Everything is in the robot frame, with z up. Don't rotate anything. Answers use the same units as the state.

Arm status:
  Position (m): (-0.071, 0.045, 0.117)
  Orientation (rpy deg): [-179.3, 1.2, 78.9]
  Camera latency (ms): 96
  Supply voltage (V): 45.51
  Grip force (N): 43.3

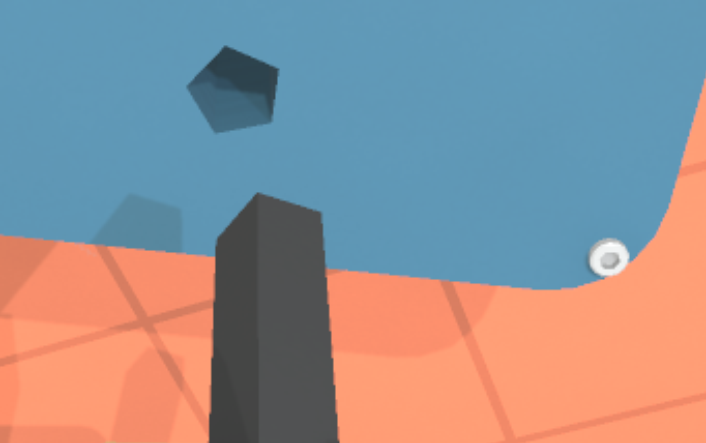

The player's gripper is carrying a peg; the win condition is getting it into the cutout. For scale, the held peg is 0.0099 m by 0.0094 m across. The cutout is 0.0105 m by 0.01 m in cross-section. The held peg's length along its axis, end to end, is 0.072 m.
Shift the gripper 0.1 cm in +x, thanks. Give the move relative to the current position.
(0.001, 0.000, 0.000)
